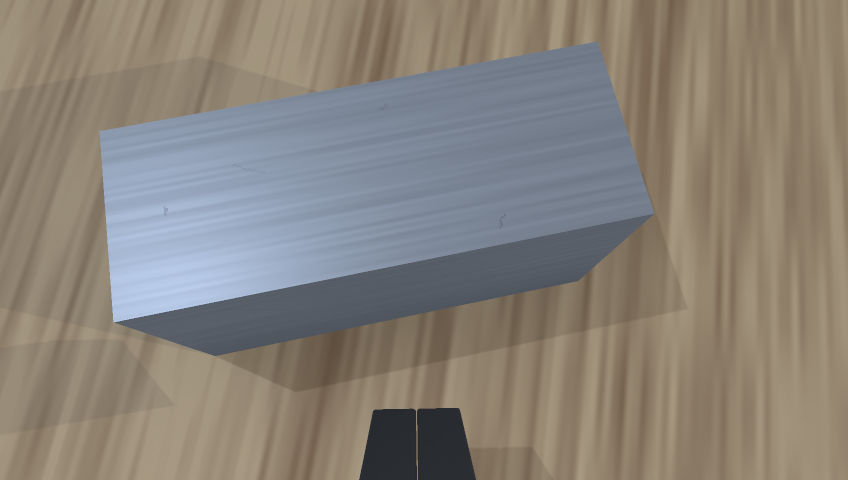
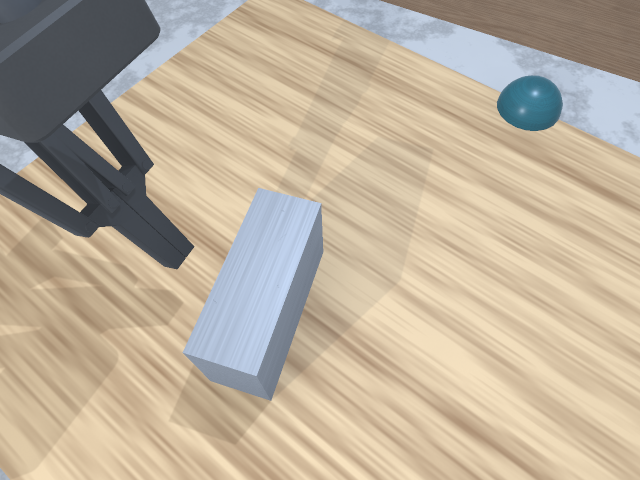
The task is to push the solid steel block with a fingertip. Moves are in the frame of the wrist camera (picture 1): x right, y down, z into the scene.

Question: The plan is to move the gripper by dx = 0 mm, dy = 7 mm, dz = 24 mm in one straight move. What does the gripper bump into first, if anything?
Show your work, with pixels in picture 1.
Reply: Path of the gripper's tip: [416, 443] to [416, 440]
Height above the table: 43 mm to 18 mm
Nothing is in the way.
Answer: Nothing

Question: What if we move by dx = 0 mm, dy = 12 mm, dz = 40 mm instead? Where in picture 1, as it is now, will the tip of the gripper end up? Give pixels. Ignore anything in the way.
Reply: [418, 440]

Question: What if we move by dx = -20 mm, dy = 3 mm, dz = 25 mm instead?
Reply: [329, 419]

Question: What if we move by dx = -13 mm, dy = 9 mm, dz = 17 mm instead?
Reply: [355, 457]

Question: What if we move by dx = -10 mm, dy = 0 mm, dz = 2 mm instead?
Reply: [362, 439]

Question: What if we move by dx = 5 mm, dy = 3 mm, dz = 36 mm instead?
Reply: [441, 408]
